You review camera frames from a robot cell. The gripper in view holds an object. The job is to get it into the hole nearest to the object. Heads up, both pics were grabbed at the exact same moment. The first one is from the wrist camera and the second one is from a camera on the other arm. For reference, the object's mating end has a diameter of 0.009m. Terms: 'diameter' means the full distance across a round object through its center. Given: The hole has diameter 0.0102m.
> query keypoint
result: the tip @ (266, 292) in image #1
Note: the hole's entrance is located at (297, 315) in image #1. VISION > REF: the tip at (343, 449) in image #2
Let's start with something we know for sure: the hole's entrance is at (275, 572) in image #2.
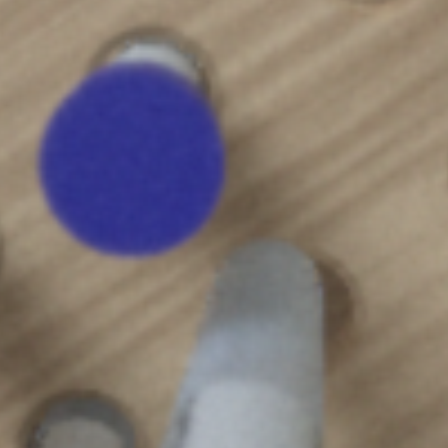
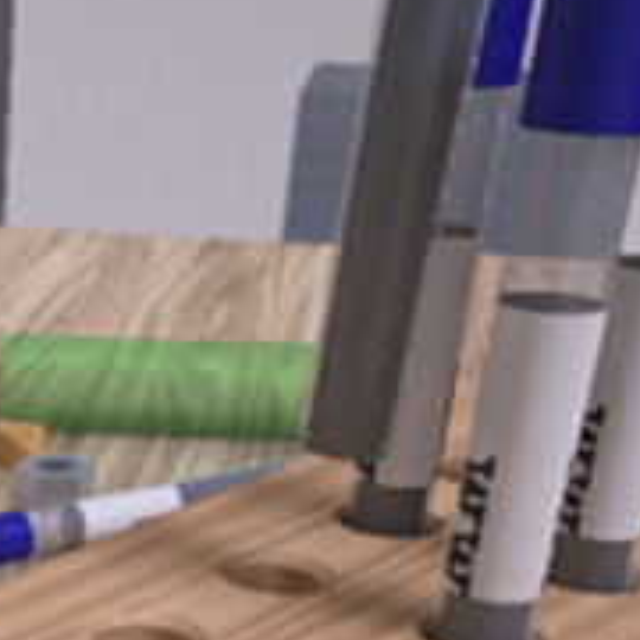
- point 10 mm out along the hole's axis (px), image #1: (303, 336)
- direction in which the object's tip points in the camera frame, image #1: [0.05, -0.24, 0.97]
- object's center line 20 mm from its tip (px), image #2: (387, 233)
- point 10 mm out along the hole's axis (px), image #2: (288, 478)
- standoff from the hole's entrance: 14 mm
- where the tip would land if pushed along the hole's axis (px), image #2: (323, 586)
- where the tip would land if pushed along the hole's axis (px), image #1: (261, 266)
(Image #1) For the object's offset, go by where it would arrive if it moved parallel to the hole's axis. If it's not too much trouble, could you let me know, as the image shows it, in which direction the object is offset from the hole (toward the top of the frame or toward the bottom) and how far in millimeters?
Toward the top of the frame, 4 mm
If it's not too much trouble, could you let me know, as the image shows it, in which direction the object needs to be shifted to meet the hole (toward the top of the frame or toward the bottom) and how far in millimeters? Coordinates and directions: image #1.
Toward the bottom of the frame, 4 mm
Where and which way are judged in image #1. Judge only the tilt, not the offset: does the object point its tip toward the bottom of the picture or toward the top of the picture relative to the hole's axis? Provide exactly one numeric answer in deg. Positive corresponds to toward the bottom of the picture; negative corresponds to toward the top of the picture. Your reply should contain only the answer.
-1.1
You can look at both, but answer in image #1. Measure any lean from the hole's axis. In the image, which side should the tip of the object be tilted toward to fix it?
Left
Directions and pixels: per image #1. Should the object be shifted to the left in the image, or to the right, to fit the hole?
It should be shifted to the right.
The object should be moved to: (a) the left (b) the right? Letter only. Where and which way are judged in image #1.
b
